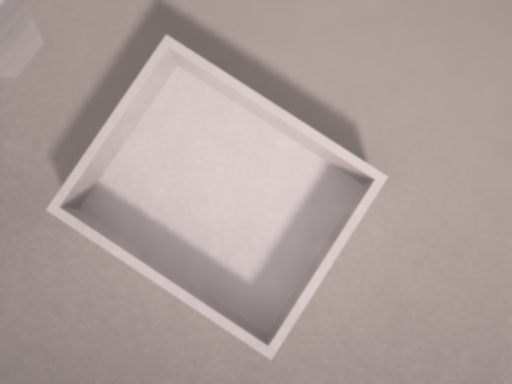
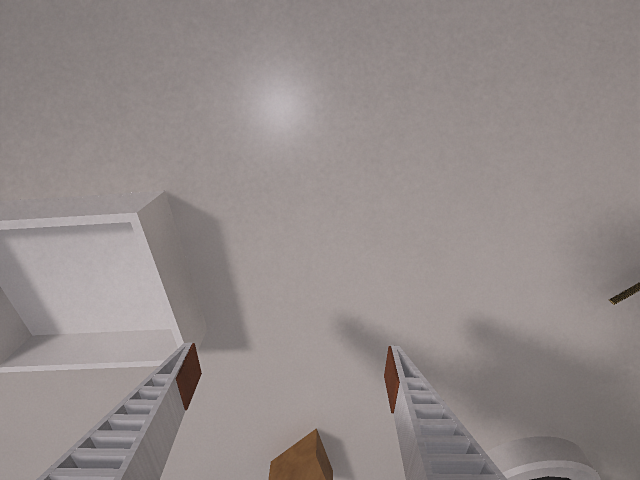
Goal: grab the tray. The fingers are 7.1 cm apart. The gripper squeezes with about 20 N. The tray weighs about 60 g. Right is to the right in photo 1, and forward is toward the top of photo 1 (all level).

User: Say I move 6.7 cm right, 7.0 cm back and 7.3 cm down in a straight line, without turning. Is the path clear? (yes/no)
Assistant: no
